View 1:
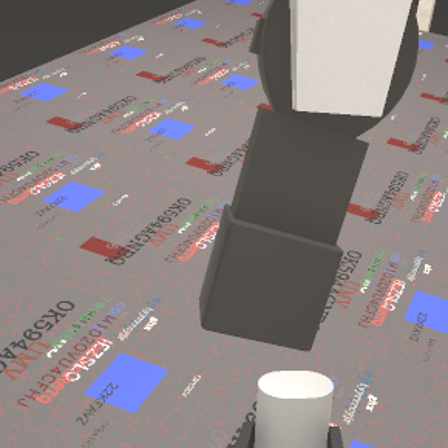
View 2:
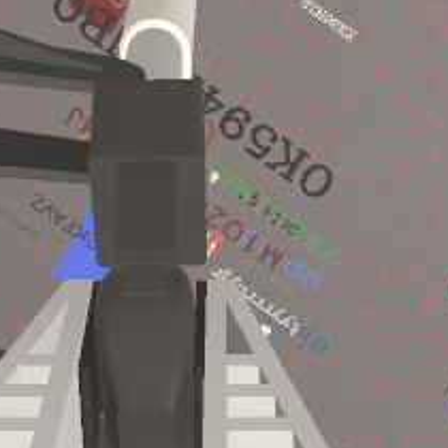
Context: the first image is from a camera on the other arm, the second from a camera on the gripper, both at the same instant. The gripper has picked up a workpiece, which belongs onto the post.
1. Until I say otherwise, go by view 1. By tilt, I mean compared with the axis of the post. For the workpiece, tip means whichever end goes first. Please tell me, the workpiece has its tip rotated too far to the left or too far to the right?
Too far to the left.
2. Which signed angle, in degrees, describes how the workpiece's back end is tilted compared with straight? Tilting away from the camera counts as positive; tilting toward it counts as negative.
+4°
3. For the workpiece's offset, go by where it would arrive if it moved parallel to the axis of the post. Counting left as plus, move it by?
-9.7 mm
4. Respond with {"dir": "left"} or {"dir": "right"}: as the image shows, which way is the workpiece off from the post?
{"dir": "left"}
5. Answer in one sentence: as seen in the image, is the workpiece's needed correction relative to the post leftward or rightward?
Its needed correction is rightward.
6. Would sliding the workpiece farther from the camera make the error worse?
Yes
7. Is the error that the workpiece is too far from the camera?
Yes
